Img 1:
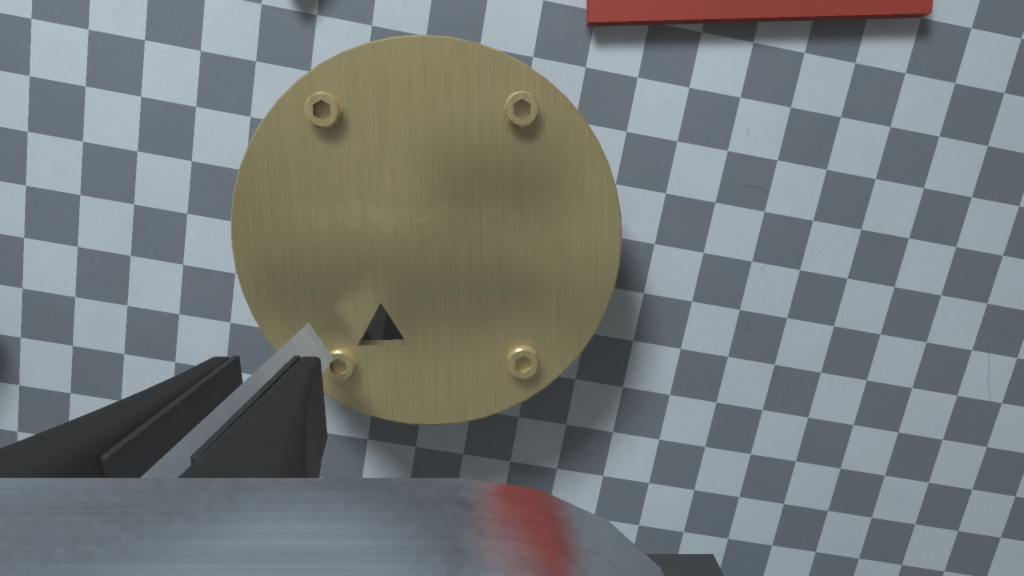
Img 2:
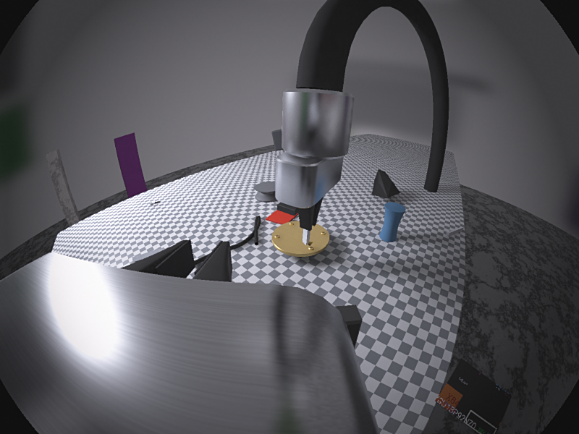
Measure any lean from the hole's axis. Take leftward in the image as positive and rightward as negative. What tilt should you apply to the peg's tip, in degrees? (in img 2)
-3°
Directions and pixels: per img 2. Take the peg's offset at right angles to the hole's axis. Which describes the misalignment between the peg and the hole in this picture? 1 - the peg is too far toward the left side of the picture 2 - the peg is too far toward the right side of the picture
1
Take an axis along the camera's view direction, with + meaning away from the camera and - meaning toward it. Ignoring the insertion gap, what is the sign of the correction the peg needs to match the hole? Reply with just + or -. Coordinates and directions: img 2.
+
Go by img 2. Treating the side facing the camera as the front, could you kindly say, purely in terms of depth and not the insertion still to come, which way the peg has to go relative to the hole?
Toward the back
